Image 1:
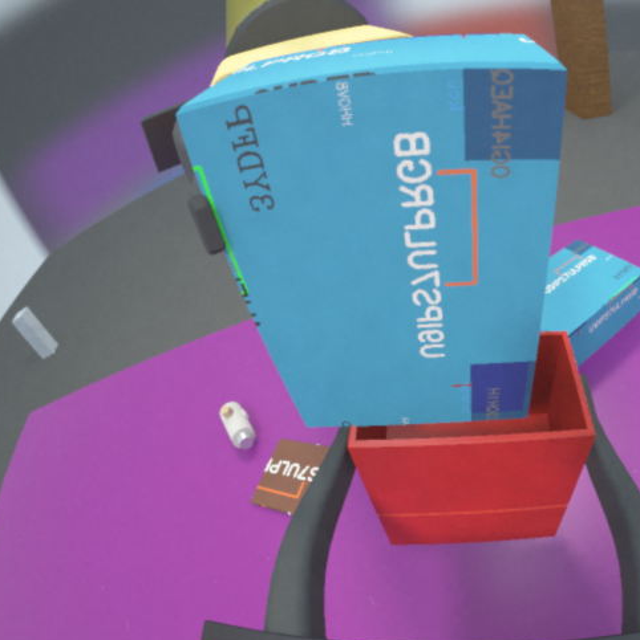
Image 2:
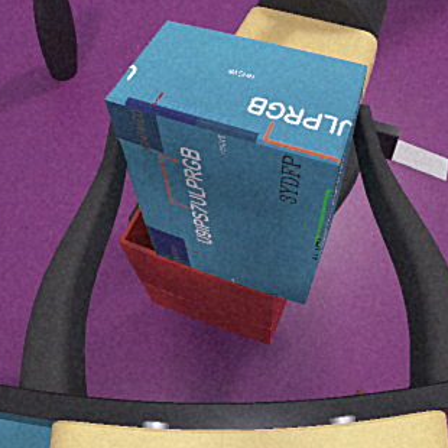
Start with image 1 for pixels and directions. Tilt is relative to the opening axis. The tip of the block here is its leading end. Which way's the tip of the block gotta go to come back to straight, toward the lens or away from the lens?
Toward
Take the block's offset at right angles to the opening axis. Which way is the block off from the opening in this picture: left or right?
left
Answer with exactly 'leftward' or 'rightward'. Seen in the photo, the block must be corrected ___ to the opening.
rightward
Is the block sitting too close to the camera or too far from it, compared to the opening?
Too far
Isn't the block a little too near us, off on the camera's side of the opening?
No
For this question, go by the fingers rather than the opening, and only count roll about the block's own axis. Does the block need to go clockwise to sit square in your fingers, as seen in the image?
No
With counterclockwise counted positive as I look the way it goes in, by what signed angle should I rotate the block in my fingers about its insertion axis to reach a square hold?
22°
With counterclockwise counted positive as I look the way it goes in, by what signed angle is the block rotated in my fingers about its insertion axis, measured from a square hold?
-22°
